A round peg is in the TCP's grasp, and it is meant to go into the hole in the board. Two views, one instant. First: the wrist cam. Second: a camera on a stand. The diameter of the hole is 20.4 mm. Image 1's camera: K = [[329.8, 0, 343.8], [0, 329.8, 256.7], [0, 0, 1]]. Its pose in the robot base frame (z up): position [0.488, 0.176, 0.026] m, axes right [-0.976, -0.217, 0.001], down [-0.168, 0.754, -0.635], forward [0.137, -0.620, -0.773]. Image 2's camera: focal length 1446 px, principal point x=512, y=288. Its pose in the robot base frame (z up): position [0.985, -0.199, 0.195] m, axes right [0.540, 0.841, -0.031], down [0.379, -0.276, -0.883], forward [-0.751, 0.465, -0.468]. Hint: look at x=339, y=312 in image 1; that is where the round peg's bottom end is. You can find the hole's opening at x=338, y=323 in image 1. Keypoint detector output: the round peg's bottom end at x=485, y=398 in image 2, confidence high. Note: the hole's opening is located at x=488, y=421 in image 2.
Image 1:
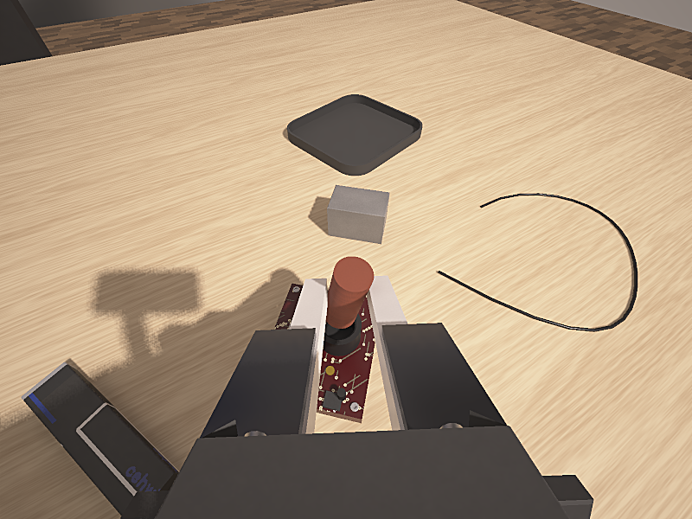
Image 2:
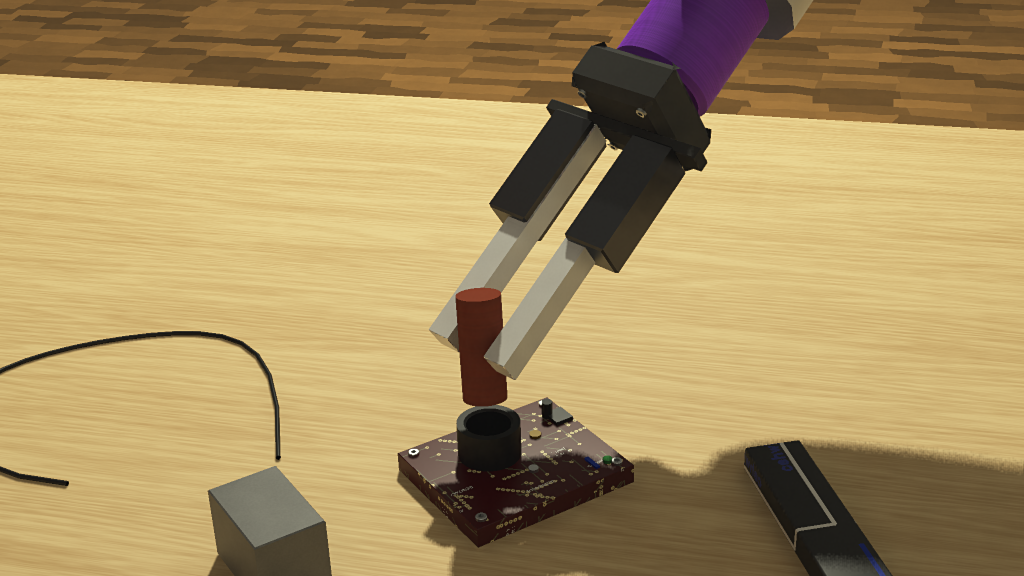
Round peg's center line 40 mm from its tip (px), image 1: x=350, y=281
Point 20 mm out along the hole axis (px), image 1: x=338, y=307
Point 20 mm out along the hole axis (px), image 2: x=486, y=384
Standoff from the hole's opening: 13 mm
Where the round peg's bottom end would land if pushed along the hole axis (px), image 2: x=486, y=421
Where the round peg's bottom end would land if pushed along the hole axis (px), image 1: x=340, y=322
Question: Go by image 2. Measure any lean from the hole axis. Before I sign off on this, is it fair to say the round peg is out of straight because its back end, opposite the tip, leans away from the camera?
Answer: Yes
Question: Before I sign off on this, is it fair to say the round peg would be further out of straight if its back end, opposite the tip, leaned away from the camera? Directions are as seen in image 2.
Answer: Yes
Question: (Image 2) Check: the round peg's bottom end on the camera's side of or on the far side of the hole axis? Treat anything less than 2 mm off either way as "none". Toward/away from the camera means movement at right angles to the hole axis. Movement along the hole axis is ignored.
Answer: none
